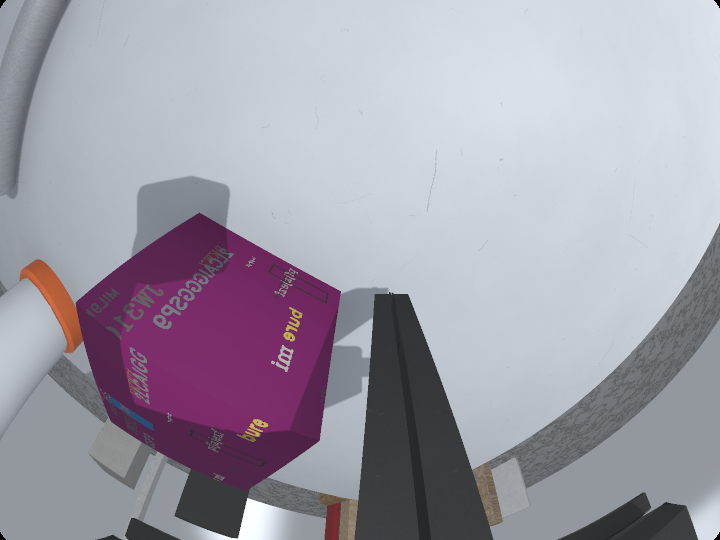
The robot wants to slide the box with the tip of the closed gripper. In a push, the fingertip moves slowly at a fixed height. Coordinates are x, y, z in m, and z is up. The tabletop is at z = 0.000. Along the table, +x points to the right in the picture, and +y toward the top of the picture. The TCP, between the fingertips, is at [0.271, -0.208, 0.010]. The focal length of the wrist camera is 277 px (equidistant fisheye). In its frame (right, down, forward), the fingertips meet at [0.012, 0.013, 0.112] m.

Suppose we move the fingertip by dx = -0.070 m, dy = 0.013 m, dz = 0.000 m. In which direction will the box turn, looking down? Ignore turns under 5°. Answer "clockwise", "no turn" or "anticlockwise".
anticlockwise

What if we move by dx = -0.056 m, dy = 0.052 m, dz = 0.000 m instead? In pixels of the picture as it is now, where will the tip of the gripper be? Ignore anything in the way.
[239, 175]

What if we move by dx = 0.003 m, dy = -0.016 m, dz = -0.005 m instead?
[394, 324]

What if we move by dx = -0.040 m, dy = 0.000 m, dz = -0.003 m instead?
[295, 296]

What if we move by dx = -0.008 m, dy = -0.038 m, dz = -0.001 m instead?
[369, 363]
